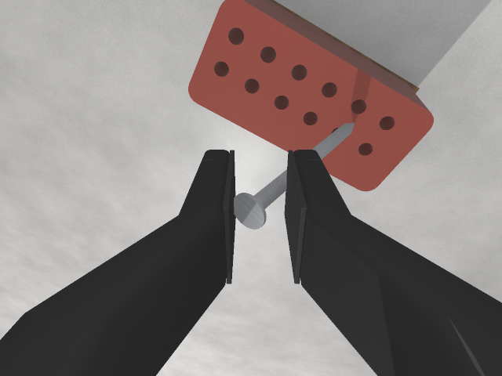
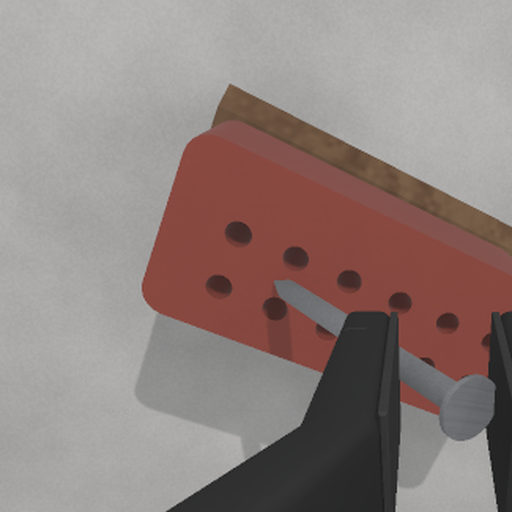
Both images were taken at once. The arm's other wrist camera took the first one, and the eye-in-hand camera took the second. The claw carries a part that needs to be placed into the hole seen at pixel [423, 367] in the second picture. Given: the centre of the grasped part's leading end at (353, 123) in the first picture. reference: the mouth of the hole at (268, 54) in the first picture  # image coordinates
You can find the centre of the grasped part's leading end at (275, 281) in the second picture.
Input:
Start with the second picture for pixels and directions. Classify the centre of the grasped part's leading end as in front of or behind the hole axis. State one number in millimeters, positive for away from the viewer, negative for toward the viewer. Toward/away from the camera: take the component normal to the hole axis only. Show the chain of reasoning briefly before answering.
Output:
The second picture: tip at (275, 281), hole at (423, 367)
The first picture: tip at (353, 123), hole at (268, 54)
Let g be the gap along the axis, d the offset away from the second picture's camera, and s the offset to the right in the second picture
s ≈ -34.1 mm
In the second picture it looks -29.0 mm out along the axis: 0.47 g + 0.86 d + 0.21 s = -29.0
In the first picture it looks 8.5 mm out along the axis: 0.23 g - 0.88 d + 0.41 s = 8.5
Solving: g = 0.2 mm, d = -25.5 mm
Answer: -25.5

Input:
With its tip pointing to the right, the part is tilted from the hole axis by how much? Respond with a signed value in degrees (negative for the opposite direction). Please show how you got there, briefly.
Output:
Tip at (275, 281)
50 mm back along its center line: (393, 358)
If it were straight, that would be at (248, 384)
The difference has a component of 144.0 px to the right
At about 6.2 px/mm, that's 144.0 / 6.2 = 23.2 mm
Its back end leans asin(23.2 / 50) = 28° that way, so its tip points to the left
Answer: -28

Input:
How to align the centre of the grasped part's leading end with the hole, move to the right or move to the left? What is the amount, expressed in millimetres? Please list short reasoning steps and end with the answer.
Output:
Tip at (275, 281), hole at (423, 367)
Gap along the axis ≈ 0.3 mm
Pushed straight in, it lands at (275, 281)
Its miss has a component of 140.1 px to the left
Scale that way ≈ 4.11 px/mm
Offset = 140.1 / 4.11 = 34.1 mm
Answer: Right, 34.1 mm
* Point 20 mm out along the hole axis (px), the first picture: (261, 68)
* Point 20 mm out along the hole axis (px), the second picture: (436, 406)
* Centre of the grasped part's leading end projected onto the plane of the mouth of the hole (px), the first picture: (353, 123)
